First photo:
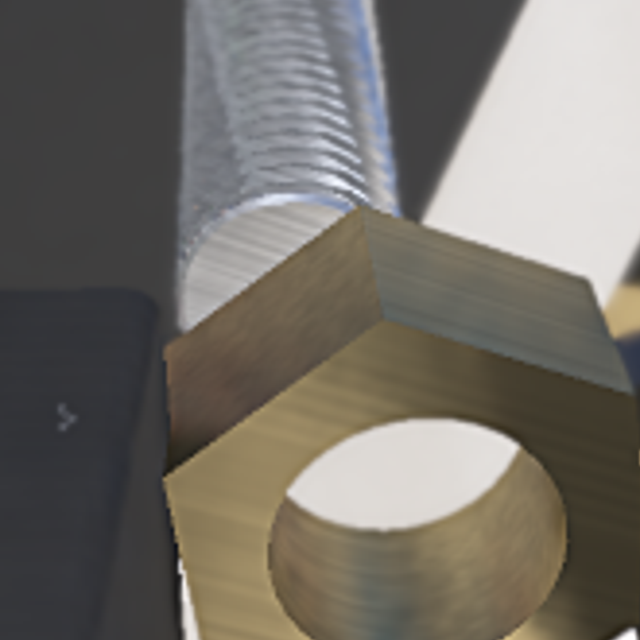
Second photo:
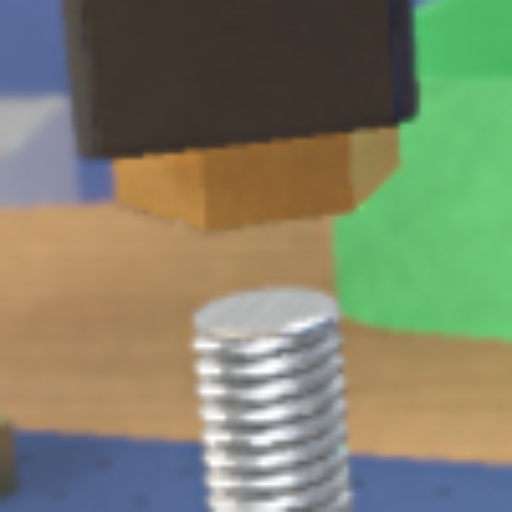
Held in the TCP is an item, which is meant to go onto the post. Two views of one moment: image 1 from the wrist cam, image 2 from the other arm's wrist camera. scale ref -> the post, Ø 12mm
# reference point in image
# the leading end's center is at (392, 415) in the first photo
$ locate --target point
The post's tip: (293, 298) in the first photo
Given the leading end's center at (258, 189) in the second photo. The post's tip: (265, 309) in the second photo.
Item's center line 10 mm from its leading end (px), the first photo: (418, 545)
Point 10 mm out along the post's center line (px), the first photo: (298, 409)
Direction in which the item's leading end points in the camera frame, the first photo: [-0.14, -0.45, 0.88]
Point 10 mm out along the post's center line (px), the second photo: (256, 187)
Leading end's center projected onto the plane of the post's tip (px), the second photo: (268, 324)
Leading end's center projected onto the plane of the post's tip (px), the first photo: (378, 294)
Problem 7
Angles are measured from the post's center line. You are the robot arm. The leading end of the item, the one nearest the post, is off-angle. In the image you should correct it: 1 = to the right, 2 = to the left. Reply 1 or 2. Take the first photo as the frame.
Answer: 1
